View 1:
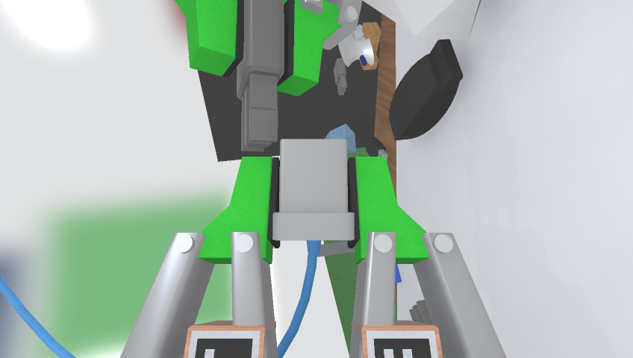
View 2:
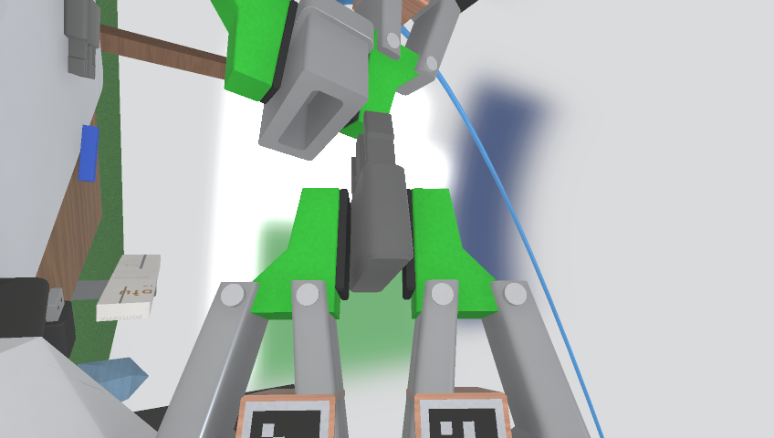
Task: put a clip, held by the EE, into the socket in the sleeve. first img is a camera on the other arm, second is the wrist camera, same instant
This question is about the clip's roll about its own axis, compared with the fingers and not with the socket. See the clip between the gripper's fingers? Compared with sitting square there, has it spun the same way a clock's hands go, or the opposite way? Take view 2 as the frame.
It has spun the same way as a clock's hands, by 13°.

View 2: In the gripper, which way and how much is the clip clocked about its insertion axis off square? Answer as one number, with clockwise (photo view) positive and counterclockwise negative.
13°

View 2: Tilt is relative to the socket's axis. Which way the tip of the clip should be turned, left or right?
It should be turned to the right.

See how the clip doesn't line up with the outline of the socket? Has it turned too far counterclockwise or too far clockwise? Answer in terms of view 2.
counterclockwise

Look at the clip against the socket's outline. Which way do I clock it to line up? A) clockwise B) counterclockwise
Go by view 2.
A

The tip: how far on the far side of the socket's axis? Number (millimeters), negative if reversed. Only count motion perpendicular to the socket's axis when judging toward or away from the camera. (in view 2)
4

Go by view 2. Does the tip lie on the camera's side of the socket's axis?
No

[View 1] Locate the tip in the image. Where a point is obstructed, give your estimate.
(257, 146)

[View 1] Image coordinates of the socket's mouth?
(313, 152)

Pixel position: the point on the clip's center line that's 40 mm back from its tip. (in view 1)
(257, 17)

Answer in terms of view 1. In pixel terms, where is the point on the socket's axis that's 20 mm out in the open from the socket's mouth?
(313, 92)

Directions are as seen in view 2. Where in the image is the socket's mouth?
(308, 123)

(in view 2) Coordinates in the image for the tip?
(369, 139)

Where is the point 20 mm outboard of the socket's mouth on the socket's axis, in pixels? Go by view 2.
(302, 189)

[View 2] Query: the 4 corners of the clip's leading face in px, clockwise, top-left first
(364, 110), (391, 113), (373, 163), (350, 160)

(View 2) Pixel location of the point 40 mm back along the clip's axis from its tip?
(376, 273)

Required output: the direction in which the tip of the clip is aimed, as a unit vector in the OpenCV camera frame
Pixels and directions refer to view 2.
[-0.07, -0.90, 0.44]

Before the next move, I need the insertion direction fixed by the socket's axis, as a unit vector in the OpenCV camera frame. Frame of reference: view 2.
[-0.02, -0.92, 0.39]

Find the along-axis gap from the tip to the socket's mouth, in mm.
1 mm

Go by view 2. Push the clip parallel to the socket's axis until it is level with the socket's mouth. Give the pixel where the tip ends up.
(369, 136)

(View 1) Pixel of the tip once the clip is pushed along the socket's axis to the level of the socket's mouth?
(257, 149)

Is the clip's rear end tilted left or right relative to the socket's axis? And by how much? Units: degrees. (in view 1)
Left, 1°
